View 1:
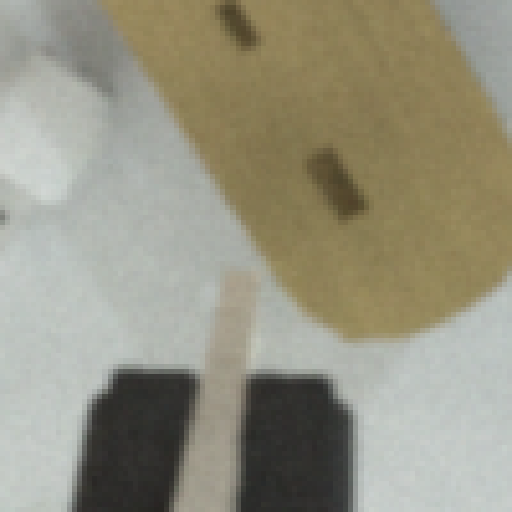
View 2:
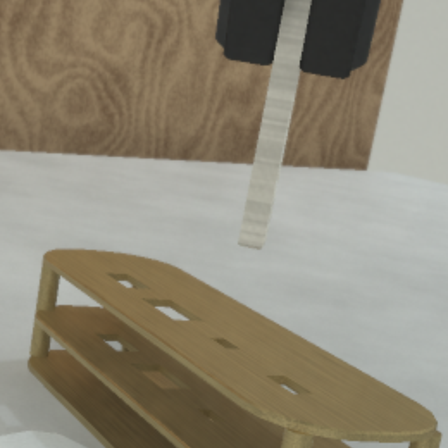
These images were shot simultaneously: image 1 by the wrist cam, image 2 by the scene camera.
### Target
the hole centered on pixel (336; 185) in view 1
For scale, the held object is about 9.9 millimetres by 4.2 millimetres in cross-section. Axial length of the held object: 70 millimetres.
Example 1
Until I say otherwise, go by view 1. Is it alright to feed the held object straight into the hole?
Not yet. Twist the held object 33.2° counterclockwise, as seen from its rear end. Move the held object 10.6 mm right and 8.6 mm closer to the camera. Then guide it straight in.
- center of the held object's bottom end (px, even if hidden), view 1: (241, 309)
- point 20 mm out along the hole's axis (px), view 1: (337, 232)
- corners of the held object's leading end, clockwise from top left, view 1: (228, 272), (255, 273), (253, 346), (226, 345)
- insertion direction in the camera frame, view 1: [0.01, -0.15, 0.99]
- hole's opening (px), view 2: (289, 384)
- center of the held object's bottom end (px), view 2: (251, 244)
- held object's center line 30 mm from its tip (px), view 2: (287, 64)
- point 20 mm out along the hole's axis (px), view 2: (311, 277)
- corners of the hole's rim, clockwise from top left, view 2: (265, 375), (285, 376), (314, 394), (293, 393)
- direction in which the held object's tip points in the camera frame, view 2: [-0.16, 0.95, 0.25]
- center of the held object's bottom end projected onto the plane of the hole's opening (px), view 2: (225, 384)
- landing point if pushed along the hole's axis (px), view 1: (252, 241)

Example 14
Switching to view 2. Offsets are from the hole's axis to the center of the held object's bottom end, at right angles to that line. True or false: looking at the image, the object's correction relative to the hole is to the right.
True

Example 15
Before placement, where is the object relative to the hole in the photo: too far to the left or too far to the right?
It's too far to the left.

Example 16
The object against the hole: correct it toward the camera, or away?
away

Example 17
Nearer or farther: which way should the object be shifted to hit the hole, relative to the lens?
Farther
